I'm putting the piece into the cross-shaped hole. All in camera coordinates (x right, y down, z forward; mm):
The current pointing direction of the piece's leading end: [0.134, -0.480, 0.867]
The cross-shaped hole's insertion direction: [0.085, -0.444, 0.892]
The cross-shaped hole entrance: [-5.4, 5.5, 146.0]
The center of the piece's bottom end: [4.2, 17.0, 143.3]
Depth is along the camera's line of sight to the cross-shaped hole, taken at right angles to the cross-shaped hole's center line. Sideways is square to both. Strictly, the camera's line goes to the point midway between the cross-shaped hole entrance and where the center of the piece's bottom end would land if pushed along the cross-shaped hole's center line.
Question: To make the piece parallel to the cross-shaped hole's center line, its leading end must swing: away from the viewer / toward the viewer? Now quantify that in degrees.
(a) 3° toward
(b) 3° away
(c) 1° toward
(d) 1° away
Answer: b
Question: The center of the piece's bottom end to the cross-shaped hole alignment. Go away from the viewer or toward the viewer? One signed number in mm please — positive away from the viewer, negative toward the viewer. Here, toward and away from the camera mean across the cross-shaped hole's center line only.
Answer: -7
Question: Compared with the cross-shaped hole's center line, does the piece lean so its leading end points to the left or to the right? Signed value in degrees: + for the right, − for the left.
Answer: 2
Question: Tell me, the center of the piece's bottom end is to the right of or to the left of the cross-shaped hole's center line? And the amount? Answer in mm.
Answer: right, 11 mm
